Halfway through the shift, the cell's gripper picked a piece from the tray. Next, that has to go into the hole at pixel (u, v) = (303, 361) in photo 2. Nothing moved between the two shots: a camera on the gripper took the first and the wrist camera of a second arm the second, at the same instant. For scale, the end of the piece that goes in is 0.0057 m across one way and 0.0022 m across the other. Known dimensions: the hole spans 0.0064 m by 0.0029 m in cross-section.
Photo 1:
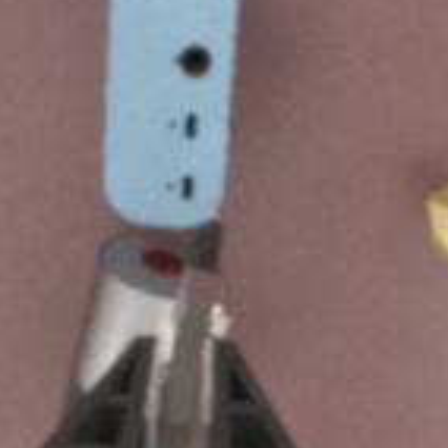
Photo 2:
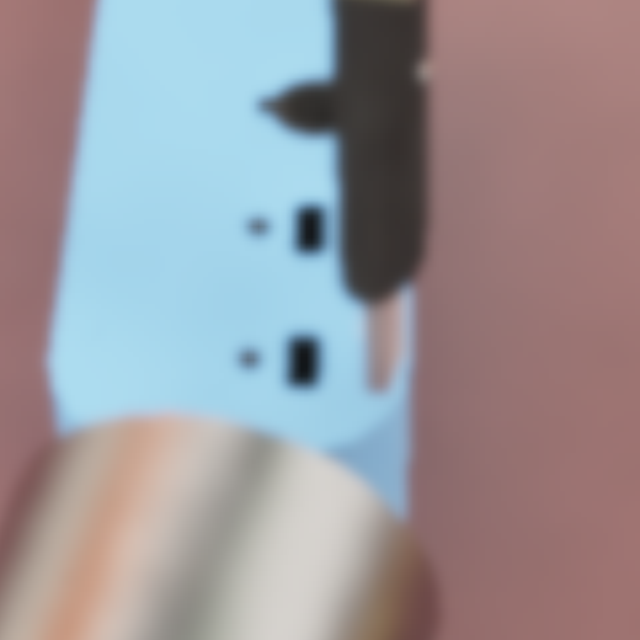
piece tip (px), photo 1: [211, 220]
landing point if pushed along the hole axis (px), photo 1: [212, 212]

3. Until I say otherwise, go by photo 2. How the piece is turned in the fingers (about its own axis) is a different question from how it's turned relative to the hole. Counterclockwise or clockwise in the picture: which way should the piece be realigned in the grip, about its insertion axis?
counterclockwise

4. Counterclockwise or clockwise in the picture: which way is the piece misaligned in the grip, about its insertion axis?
clockwise
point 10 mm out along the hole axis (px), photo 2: [302, 263]
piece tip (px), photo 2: [384, 370]
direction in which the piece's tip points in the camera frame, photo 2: [0.05, 0.59, 0.80]

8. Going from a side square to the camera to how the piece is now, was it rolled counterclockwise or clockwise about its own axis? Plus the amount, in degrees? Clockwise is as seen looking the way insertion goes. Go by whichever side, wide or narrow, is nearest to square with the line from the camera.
16.2 degrees clockwise

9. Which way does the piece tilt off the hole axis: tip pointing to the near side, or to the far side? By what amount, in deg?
0.0 degrees
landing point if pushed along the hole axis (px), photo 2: [383, 417]
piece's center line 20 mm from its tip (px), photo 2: [381, 157]
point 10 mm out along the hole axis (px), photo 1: [184, 203]

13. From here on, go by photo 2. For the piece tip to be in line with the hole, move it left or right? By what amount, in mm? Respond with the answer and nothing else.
6 mm left

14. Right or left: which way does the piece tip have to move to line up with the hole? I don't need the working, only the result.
left

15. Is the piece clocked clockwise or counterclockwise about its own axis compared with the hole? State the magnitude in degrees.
14.6 degrees clockwise

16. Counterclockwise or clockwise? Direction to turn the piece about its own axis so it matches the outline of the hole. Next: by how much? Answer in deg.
14.6 degrees counterclockwise

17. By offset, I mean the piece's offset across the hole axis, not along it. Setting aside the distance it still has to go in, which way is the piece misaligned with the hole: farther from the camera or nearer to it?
Nearer

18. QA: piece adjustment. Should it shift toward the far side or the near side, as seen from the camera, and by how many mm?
Far side, 6 mm
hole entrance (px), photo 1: [187, 187]
